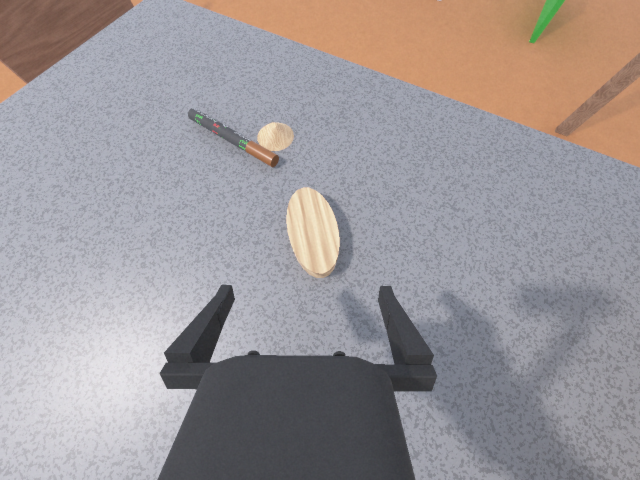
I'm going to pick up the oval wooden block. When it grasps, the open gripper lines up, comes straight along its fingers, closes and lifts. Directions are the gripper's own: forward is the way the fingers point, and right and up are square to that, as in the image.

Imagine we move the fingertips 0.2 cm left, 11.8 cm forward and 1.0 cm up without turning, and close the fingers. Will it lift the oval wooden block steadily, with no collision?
No

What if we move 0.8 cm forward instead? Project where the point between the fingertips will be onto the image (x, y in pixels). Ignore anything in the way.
(306, 284)

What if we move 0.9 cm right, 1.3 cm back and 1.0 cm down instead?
(320, 320)

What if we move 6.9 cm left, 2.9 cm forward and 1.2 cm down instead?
(217, 279)

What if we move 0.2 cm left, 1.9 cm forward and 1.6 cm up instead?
(303, 254)

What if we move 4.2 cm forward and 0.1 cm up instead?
(309, 256)

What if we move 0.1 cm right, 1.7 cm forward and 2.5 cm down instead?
(310, 304)

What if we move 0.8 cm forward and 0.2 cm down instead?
(306, 286)
